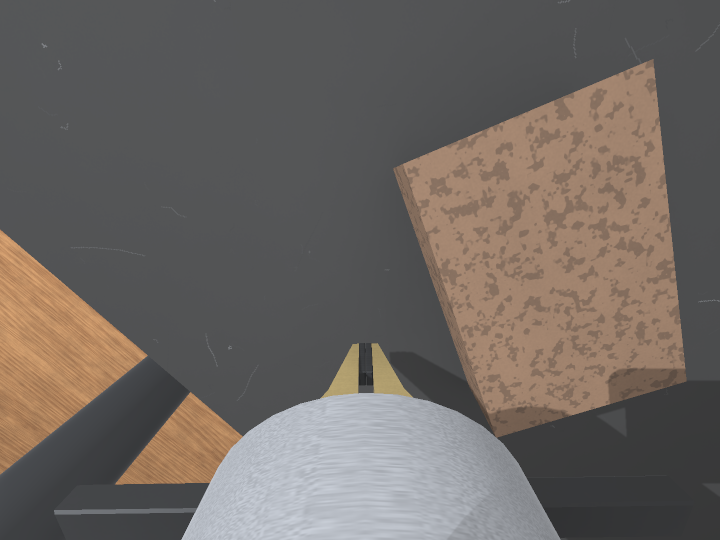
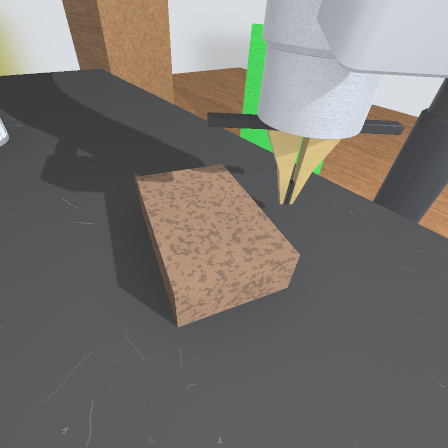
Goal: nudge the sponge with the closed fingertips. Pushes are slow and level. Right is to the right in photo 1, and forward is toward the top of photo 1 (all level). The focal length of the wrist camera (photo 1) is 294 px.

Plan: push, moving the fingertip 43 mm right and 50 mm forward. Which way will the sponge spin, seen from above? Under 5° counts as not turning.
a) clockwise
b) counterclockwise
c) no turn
a

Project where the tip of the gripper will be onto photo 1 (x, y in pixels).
(484, 228)

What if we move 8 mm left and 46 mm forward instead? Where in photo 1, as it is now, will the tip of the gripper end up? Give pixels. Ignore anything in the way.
(343, 239)

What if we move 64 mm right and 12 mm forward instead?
(525, 323)

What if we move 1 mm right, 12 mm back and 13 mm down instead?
(366, 357)

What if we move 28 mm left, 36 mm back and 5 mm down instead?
(303, 411)

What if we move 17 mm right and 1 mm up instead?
(406, 350)
